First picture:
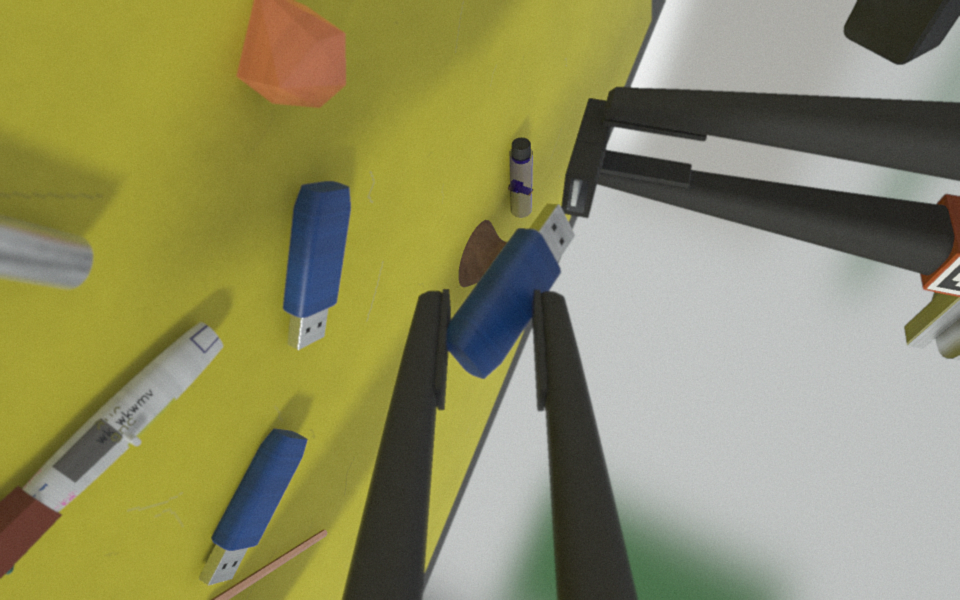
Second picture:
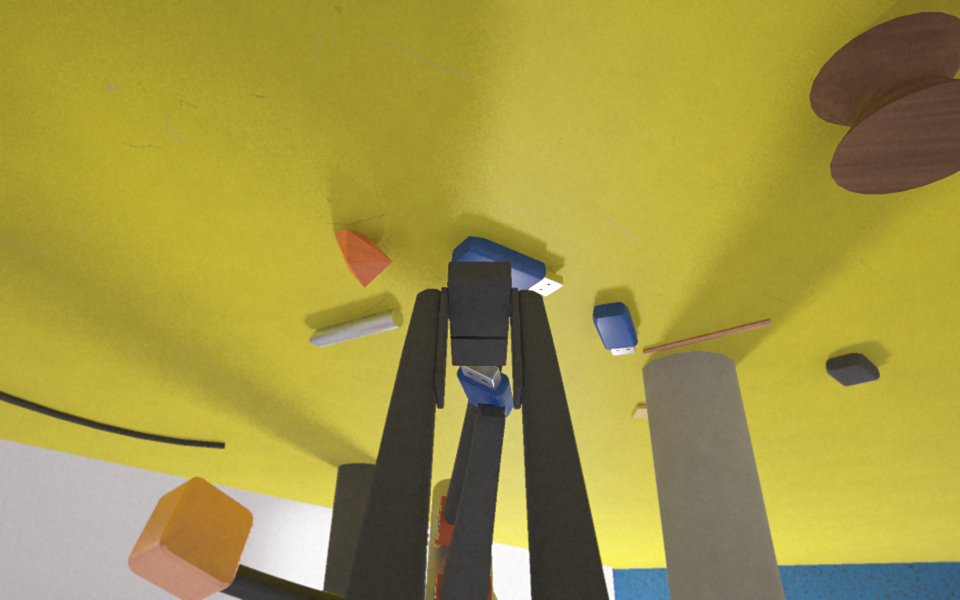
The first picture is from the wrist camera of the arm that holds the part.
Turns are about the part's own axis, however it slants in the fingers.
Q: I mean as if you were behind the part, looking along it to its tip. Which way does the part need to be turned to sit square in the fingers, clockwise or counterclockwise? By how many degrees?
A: 33° clockwise
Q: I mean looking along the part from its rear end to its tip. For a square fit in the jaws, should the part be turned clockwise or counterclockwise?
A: Clockwise
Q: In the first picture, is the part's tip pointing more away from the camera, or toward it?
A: Away
